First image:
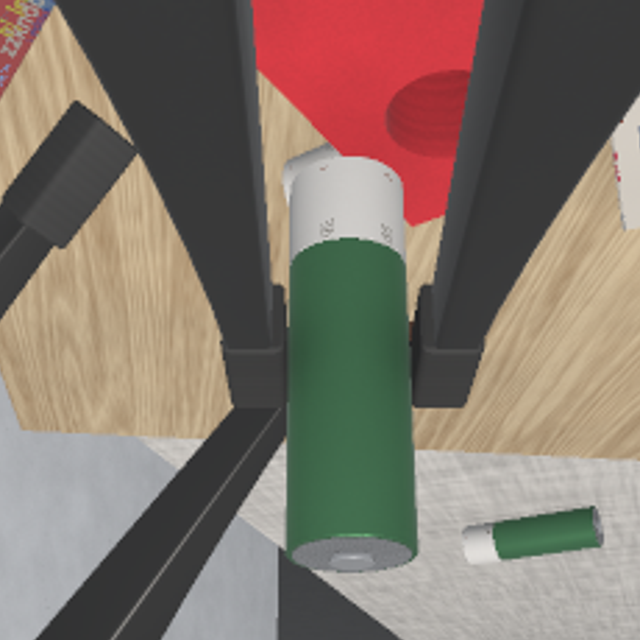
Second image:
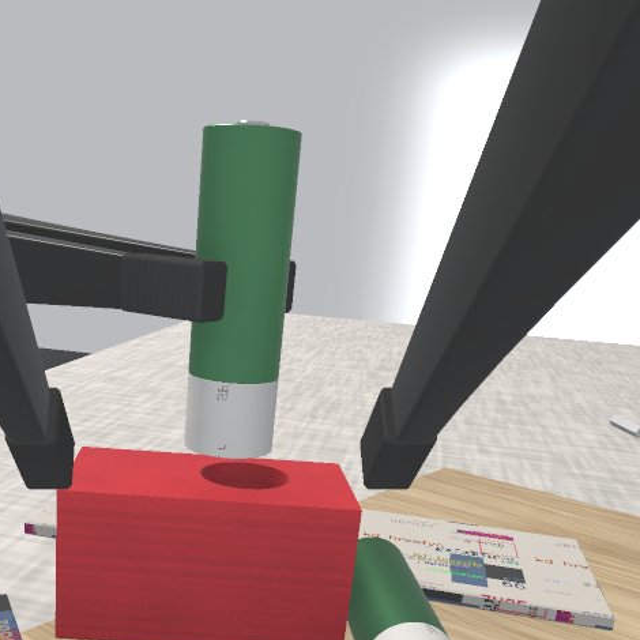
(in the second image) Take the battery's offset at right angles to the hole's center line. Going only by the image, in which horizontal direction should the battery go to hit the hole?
Rightward
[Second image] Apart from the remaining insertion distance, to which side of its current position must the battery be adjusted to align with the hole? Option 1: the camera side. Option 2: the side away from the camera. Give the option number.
2
